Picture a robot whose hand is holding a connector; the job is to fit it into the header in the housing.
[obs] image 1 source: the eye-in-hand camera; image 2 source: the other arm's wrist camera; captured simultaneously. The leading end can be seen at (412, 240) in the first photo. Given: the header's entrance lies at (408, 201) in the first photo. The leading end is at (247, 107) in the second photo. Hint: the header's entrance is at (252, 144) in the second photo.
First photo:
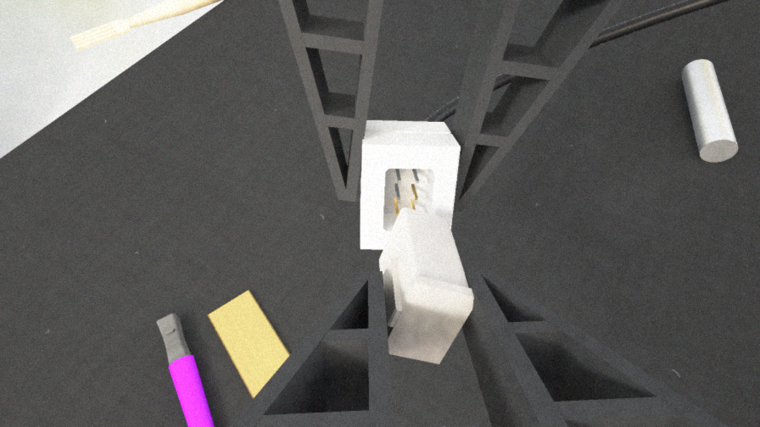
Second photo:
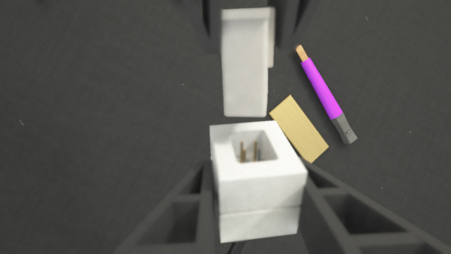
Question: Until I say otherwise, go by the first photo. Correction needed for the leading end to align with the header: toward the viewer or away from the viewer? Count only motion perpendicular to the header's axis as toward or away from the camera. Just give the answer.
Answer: toward
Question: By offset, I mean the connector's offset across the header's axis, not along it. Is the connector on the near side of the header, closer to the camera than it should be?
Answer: No
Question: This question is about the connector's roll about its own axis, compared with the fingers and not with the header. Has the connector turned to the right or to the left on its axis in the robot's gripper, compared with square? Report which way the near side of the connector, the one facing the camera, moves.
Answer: right
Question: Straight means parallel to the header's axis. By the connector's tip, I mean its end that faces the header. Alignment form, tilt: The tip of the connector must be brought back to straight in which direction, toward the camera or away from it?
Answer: The tip must be brought back 7° away from the camera.
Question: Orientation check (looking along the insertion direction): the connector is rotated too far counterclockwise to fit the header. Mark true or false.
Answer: False
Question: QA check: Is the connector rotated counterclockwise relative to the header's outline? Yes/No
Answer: No
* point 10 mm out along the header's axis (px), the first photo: (412, 219)
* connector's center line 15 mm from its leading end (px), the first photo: (421, 285)
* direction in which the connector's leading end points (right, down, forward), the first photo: [-0.05, -0.53, 0.85]
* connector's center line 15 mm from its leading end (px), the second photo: (246, 52)
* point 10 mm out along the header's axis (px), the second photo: (253, 113)
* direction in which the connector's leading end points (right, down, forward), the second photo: [0.04, 0.92, 0.39]
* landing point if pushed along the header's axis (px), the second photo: (246, 134)
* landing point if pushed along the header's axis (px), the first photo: (408, 222)
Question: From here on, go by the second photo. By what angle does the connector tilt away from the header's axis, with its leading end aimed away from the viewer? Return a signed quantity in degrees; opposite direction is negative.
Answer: -6
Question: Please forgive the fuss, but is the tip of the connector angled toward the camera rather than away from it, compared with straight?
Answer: Yes
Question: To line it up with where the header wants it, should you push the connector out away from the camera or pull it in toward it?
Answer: Pull in
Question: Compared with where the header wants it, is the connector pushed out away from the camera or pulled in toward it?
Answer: Pushed out
